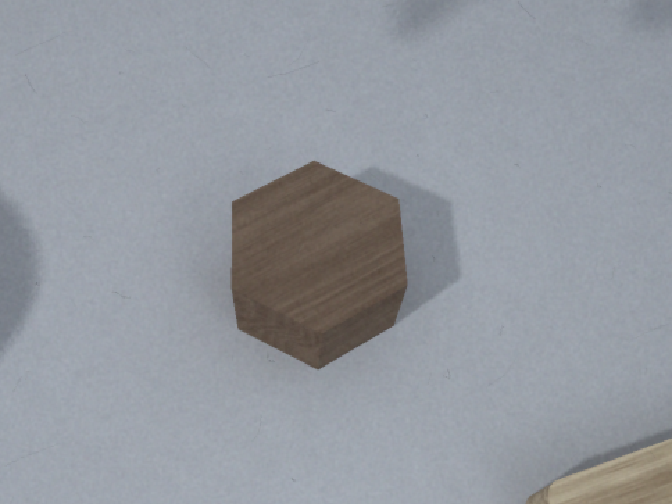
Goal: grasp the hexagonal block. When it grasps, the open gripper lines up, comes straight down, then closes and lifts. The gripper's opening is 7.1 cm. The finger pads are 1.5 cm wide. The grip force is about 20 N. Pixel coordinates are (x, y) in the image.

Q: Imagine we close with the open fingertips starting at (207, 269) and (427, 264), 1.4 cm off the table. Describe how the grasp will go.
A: It's held firmly, and lifts cleanly.
